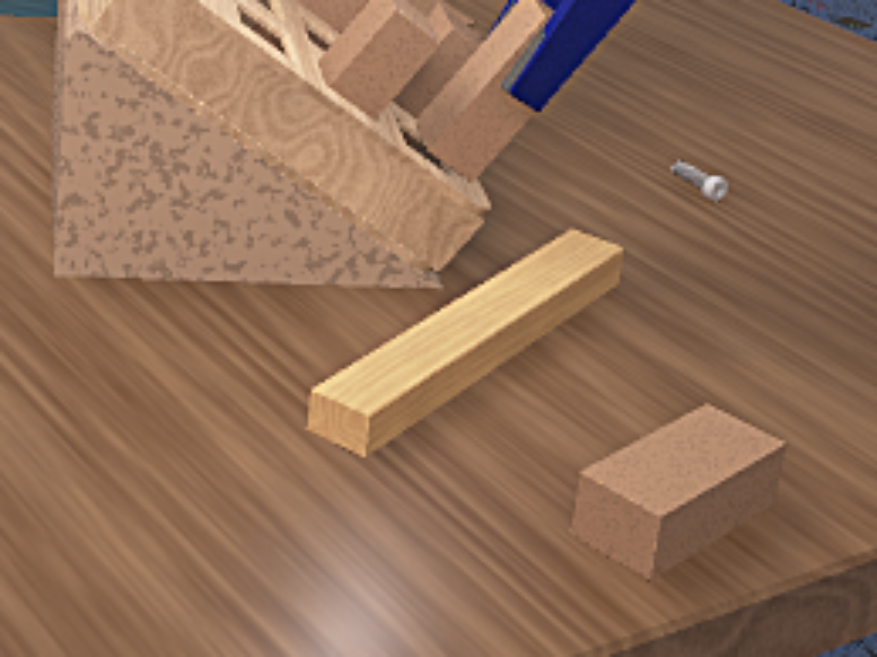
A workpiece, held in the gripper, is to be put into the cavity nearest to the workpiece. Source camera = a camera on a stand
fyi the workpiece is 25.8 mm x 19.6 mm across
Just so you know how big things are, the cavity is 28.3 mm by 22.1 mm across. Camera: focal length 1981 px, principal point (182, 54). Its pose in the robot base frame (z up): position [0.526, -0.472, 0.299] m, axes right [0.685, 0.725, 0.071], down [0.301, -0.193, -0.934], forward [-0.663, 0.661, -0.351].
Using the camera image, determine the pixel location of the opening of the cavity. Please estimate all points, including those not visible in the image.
(426, 146)
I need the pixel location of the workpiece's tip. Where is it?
(442, 152)
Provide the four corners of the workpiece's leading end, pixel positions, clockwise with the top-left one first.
(414, 122), (456, 153), (471, 183), (427, 151)
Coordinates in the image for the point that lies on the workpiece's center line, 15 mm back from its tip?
(471, 119)
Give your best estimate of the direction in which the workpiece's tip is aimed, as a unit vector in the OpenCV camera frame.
[-0.62, 0.75, 0.24]
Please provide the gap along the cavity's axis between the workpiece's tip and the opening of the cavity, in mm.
2
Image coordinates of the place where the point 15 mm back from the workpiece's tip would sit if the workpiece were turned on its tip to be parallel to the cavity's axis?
(471, 119)
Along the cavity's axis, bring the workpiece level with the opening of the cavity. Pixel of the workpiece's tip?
(439, 155)
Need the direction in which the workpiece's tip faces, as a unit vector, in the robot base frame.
[-0.36, -0.43, -0.83]
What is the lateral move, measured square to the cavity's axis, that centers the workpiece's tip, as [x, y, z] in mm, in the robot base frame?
[-3.1, -3.9, 3.4]
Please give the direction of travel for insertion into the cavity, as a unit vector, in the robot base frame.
[-0.36, -0.44, -0.82]
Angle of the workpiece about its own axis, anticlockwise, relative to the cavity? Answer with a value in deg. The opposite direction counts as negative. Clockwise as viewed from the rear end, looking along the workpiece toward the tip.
0
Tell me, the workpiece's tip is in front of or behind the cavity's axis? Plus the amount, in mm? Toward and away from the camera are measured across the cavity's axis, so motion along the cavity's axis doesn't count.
Hard to tell from this view: probably between 6 mm in front and 18 mm behind. I'd look again from closer, or from another side.
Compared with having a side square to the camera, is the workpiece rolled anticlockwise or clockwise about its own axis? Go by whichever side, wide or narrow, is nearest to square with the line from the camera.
anticlockwise
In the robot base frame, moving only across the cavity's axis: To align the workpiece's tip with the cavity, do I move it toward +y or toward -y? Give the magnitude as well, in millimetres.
Hard to tell from this view: somewhere between 12 mm -y and 2 mm +y. I'd look again from closer, or from another side.
